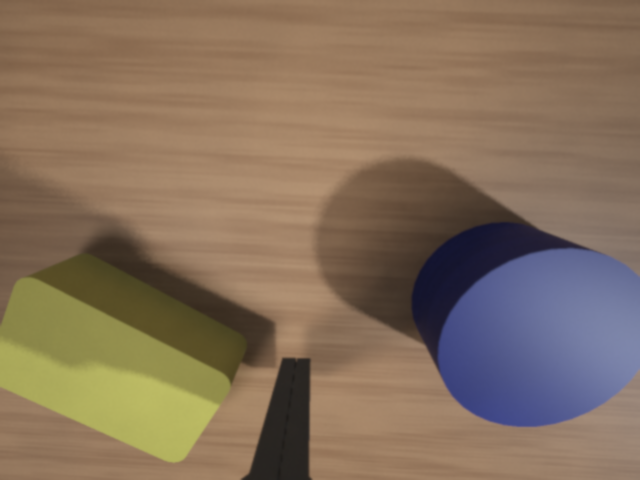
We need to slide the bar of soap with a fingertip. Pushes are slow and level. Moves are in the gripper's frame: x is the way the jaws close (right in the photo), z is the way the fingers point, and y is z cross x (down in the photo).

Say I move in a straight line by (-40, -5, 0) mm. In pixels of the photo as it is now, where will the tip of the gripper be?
(194, 368)

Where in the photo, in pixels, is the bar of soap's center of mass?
(128, 358)

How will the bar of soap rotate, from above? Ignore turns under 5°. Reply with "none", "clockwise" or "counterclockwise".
none
